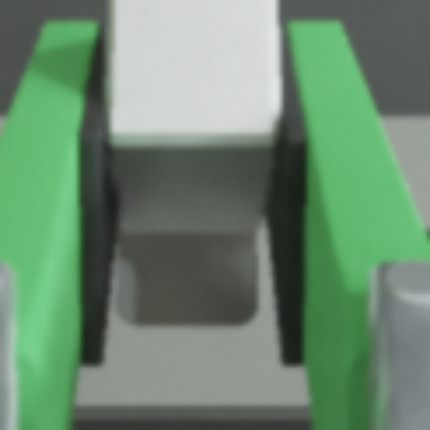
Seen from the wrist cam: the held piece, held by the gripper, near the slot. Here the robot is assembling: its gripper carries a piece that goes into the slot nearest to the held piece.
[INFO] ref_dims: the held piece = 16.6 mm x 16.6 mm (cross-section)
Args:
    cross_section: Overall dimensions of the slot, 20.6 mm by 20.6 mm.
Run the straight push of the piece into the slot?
Yes. It's lined up and straight, so guide it straight in.
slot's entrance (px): [187, 251]
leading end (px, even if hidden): [192, 162]
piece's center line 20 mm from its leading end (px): [192, 110]
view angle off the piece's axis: 15°
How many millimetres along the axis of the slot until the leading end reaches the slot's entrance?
Can't tell exactly when looking along the axis: about 34 to 56 mm. A look from the side would help.
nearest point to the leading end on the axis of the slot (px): [186, 170]
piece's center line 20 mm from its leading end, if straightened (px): [192, 110]
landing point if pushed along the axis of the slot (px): [192, 244]
